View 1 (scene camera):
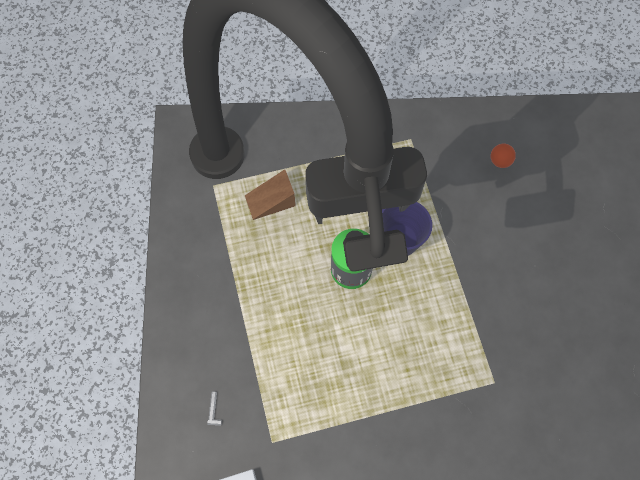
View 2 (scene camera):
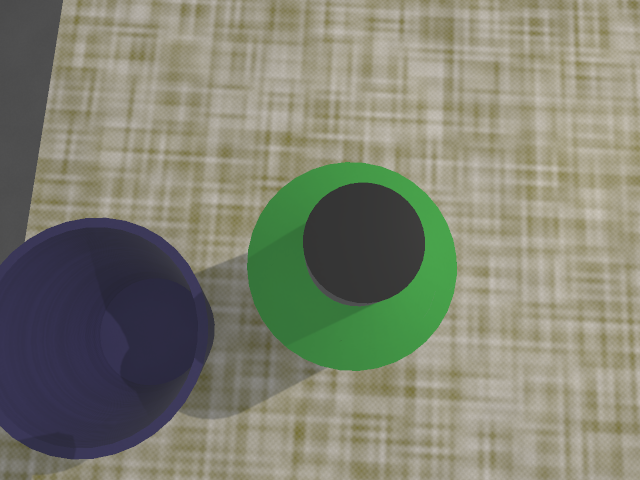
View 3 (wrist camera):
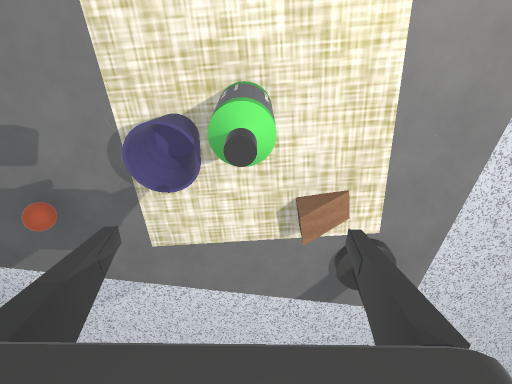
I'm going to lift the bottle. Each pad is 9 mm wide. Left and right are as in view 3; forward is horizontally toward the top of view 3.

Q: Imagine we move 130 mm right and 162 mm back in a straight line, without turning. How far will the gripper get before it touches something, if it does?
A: All the way
